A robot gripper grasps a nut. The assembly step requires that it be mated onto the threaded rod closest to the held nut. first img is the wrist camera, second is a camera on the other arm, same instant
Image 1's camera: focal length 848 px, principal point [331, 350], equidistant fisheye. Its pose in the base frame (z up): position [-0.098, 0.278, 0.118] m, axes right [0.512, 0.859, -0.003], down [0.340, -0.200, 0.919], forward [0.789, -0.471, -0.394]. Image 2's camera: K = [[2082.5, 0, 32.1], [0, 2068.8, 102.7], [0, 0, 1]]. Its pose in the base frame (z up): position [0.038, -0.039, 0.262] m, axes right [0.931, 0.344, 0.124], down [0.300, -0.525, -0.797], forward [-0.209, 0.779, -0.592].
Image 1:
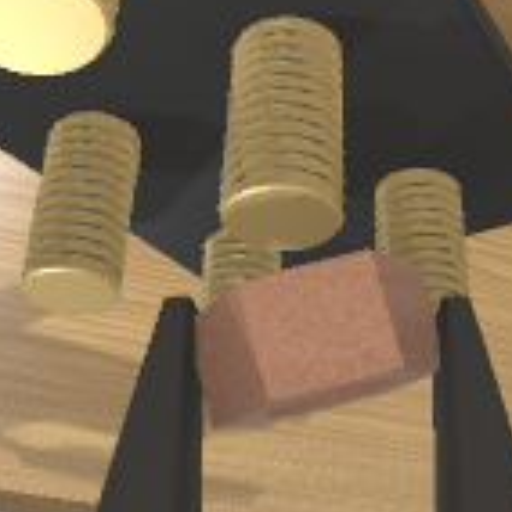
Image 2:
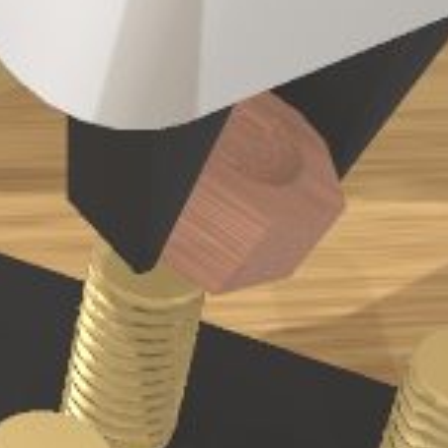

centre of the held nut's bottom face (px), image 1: [303, 292]
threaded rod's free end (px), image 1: [280, 222]
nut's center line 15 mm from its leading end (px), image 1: [328, 385]
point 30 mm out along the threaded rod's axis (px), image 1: [274, 403]
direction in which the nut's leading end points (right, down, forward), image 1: [-0.26, -0.95, 0.15]
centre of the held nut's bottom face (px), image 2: [191, 212]
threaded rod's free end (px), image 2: [150, 260]
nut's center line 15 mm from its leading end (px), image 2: [240, 146]
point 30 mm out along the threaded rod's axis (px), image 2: [182, 112]
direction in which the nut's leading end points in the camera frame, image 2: [-0.47, 0.70, 0.54]
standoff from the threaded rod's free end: 1.1 cm
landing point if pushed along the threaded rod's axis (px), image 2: [179, 263]
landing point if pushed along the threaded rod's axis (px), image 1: [304, 232]
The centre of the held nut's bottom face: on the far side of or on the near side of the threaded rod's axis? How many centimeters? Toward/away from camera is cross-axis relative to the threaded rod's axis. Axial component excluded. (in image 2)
far side, 0.1 cm
